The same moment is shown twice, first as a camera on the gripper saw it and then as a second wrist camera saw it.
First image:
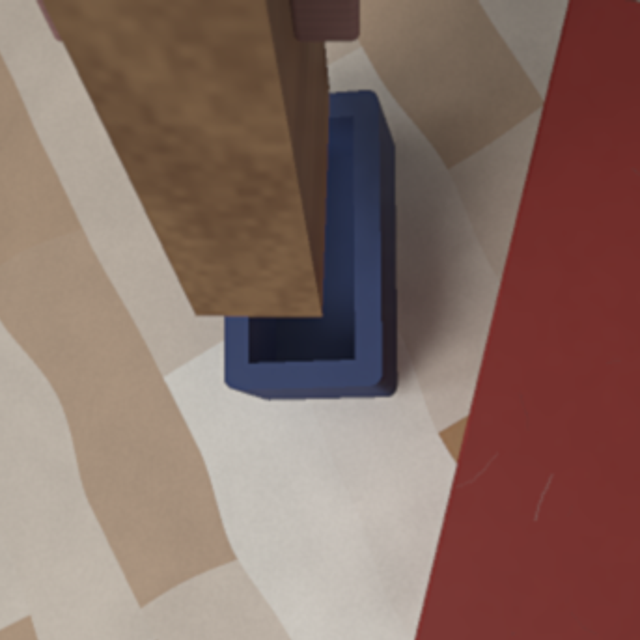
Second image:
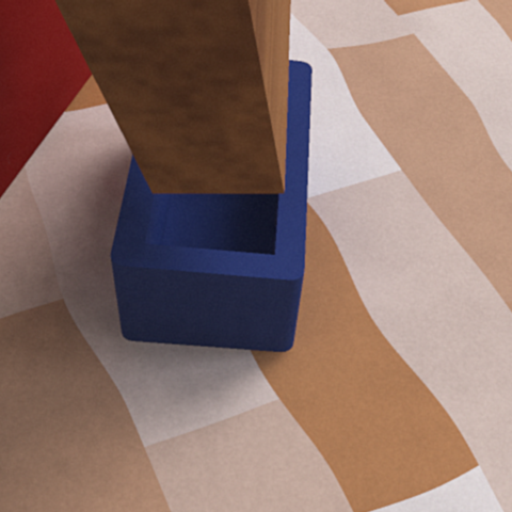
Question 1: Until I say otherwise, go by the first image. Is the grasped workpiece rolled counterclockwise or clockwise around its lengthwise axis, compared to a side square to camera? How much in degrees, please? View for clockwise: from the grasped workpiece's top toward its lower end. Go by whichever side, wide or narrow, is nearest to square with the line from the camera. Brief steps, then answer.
Across its lower end, its midline runs from (214, 198) to (321, 198)
Square to the camera, that would run from (214, 209) to (319, 187)
So it's rolled about 14° clockwise
=> Clockwise, 14°
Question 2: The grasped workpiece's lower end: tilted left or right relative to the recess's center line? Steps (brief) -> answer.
Lower end at (267, 198)
30 mm back along its center line: (231, 48)
If it were straight, that would be at (192, 113)
The difference has a component of 32.8 px right
At about 7.7 px/mm, that's 32.8 / 7.7 = 4.3 mm
Its top leans asin(4.3 / 30) = 8° that way, so its lower end points left
=> Left
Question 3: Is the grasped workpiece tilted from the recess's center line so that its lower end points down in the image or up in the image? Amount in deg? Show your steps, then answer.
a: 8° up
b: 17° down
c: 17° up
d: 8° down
Lower end at (267, 198)
30 mm back along its center line: (231, 48)
If it were straight, that would be at (192, 113)
The difference has a component of 69.2 px up in the image
At about 7.88 px/mm, that's 69.2 / 7.88 = 8.8 mm
Its top leans asin(8.8 / 30) = 17° that way, so its lower end points down in the image
=> b
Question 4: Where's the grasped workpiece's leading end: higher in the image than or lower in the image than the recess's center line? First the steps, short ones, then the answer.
Lower end at (267, 198), recess at (300, 240)
Gap along the axis ≈ 18.2 mm
Pushed straight in, it lands at (298, 233)
Its miss has a component of 7.3 px up in the image
Scale that way ≈ 5.39 px/mm
Offset = 7.3 / 5.39 = 1.4 mm
=> Higher
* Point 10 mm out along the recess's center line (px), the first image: (285, 222)
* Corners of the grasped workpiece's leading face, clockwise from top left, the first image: (223, 94), (324, 94), (316, 314), (203, 314)
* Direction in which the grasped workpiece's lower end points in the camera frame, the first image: [0.00, 0.33, 0.94]
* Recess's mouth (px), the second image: (223, 150)
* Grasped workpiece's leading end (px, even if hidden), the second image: (227, 68)
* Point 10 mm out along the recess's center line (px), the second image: (224, 104)
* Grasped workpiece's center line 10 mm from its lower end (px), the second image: (216, 25)
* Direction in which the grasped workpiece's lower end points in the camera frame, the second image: [0.00, 0.33, 0.94]
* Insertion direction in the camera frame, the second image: [-0.15, 0.59, 0.80]
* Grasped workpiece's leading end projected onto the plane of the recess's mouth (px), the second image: (225, 156)
